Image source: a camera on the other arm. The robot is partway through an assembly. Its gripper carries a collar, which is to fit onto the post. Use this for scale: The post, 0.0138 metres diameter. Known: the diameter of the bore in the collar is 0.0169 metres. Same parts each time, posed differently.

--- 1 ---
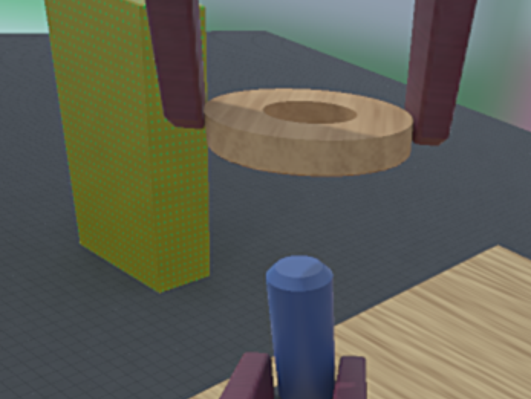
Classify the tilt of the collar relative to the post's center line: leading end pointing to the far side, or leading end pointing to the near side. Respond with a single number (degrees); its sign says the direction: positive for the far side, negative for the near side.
-2
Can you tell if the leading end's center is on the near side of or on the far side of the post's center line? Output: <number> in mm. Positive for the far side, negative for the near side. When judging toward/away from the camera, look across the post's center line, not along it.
0.7
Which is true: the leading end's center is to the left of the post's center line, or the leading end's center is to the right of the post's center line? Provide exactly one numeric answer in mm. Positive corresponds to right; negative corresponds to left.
3.7
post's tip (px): [298, 266]
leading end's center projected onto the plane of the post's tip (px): [317, 264]

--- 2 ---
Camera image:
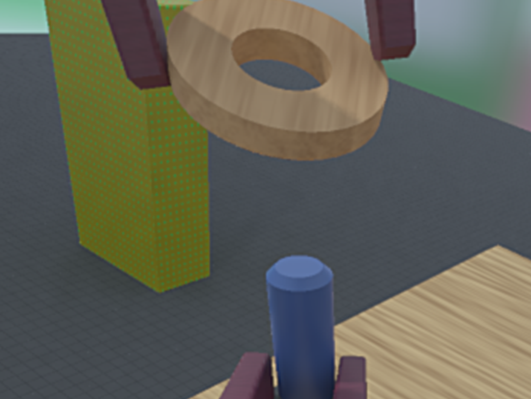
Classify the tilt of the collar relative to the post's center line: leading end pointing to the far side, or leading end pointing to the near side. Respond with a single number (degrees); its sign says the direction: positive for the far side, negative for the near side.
21
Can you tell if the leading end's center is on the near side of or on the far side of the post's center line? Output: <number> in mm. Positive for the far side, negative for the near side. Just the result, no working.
2.8
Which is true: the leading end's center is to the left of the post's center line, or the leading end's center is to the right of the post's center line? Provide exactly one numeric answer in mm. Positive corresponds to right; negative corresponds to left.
-1.3
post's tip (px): [298, 266]
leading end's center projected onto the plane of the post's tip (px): [292, 260]

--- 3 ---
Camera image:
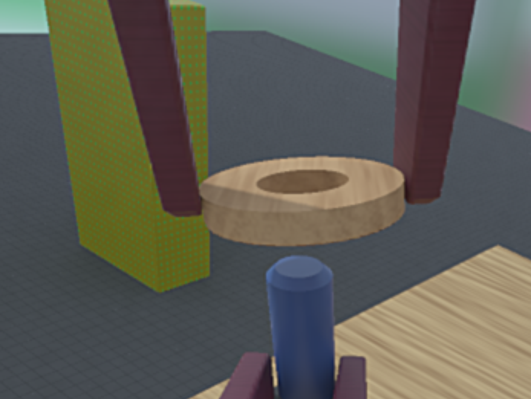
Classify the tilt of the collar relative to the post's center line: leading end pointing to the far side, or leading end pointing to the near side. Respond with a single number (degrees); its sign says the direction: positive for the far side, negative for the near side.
-6
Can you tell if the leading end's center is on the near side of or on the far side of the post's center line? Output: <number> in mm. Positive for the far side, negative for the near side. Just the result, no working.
-5.8
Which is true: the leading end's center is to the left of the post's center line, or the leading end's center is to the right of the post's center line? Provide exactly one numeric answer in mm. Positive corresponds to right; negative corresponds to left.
2.1
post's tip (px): [298, 266]
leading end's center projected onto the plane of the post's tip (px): [310, 279]

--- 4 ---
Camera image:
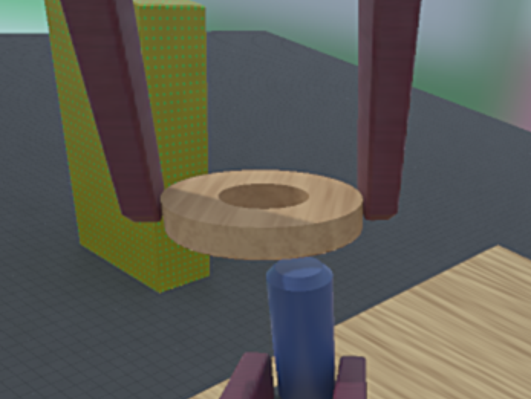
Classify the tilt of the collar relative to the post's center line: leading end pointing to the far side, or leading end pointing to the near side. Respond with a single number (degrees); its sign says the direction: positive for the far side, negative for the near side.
-5
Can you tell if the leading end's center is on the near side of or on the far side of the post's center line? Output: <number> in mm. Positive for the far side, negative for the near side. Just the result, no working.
-2.2
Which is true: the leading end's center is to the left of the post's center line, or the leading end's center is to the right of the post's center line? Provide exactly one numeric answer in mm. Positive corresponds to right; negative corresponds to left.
-5.7
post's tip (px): [298, 266]
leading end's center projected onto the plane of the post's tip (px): [271, 272]

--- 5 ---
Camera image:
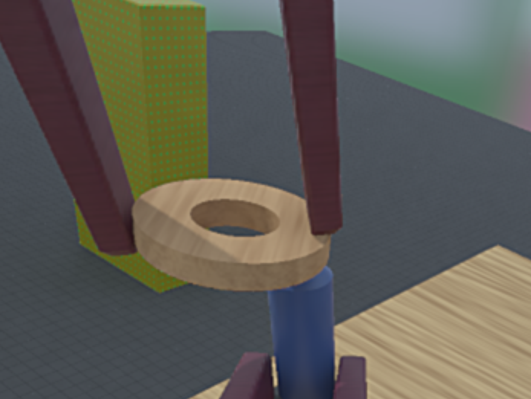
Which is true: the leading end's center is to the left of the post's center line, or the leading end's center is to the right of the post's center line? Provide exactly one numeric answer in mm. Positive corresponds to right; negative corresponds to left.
-12.1
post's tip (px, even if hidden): [298, 266]
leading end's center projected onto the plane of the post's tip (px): [238, 267]

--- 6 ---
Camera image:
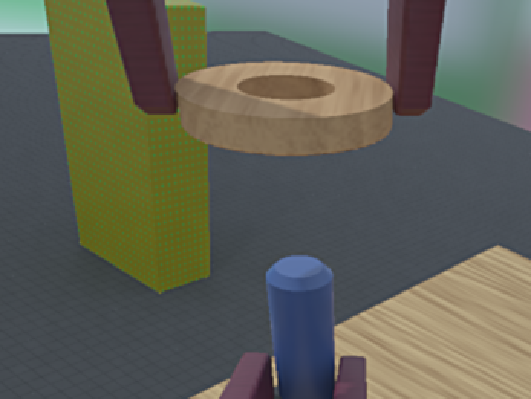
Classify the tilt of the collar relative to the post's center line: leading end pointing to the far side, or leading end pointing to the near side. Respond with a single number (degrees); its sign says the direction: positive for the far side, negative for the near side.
0
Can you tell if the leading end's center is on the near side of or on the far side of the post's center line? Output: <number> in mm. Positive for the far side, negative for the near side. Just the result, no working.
0.0
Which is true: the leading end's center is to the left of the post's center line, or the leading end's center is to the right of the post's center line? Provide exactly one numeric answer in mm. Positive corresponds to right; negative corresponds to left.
0.0
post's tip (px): [298, 266]
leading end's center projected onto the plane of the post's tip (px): [298, 266]

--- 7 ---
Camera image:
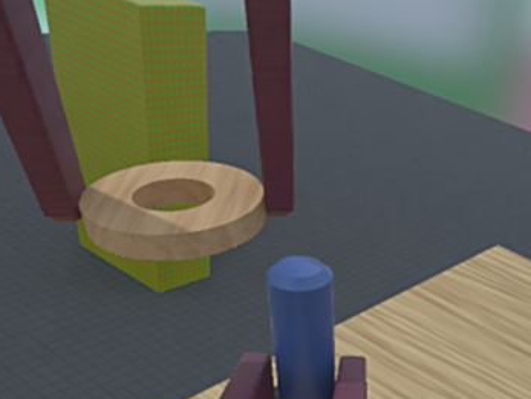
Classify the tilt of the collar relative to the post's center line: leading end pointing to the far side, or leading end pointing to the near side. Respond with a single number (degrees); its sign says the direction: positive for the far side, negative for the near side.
2
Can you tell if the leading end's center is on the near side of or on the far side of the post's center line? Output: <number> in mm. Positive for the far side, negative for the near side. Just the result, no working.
18.6
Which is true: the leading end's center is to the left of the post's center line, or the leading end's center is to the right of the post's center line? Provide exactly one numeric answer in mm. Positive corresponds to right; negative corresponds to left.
-23.2
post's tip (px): [298, 266]
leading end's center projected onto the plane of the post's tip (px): [182, 234]

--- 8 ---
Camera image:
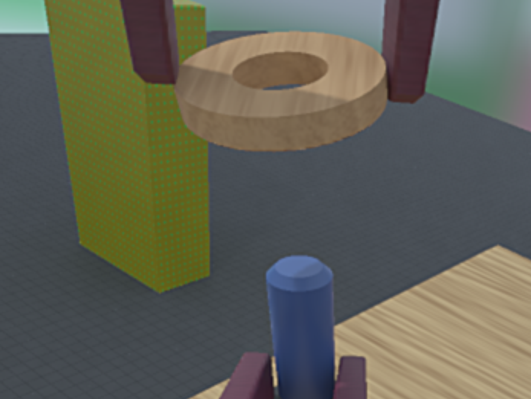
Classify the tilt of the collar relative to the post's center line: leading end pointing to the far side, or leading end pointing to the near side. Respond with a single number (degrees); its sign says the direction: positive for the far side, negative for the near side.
8
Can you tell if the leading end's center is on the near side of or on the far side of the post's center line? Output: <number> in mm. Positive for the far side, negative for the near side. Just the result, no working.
4.3
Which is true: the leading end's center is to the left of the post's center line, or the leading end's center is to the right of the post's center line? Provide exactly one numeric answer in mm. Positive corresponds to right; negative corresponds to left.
-0.3
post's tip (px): [298, 266]
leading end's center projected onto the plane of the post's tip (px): [296, 257]
